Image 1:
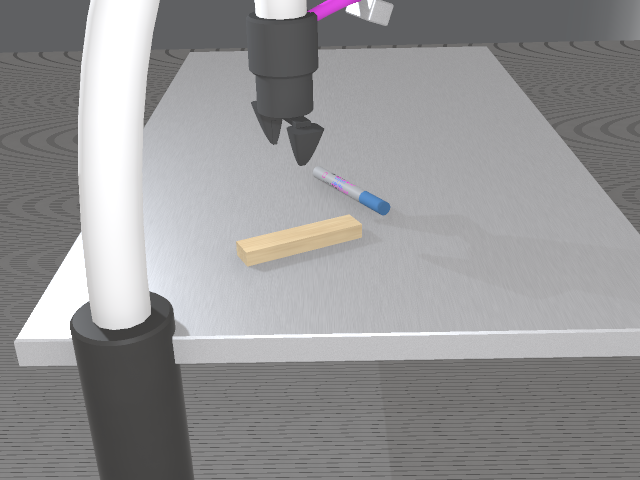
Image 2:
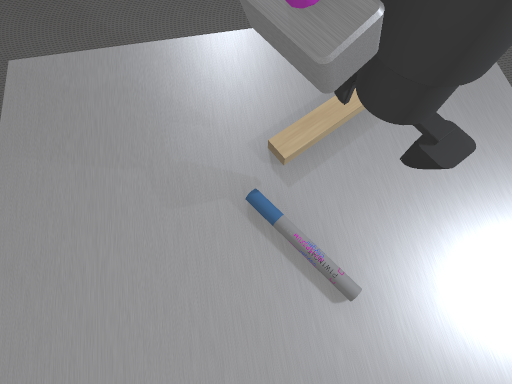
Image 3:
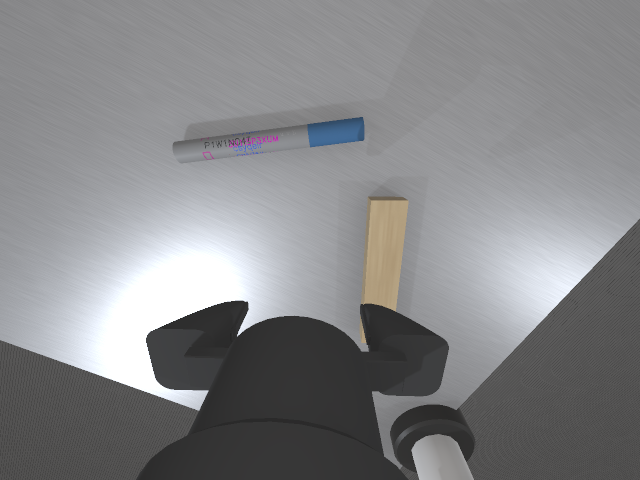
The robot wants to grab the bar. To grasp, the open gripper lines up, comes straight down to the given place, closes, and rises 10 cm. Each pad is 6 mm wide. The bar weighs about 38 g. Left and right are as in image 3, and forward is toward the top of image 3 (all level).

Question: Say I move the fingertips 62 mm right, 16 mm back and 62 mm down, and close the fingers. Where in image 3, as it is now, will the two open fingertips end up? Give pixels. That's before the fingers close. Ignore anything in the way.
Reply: [343, 280] and [422, 281]

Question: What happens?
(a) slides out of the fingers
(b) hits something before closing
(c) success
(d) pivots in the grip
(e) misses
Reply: e

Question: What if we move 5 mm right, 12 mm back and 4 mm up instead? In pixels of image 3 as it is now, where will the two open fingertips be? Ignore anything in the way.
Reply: [256, 326] and [367, 329]

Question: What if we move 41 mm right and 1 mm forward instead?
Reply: [317, 304] and [429, 307]

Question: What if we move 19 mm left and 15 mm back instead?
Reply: [221, 325] and [328, 328]

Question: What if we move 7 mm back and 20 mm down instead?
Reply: [257, 296] and [355, 299]

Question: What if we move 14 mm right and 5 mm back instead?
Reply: [271, 312] and [382, 314]

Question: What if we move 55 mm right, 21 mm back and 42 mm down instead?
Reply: [336, 297] and [422, 299]

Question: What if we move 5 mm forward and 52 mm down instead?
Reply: [266, 261] and [351, 263]

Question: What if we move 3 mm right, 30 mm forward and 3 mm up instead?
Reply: [246, 261] and [368, 263]
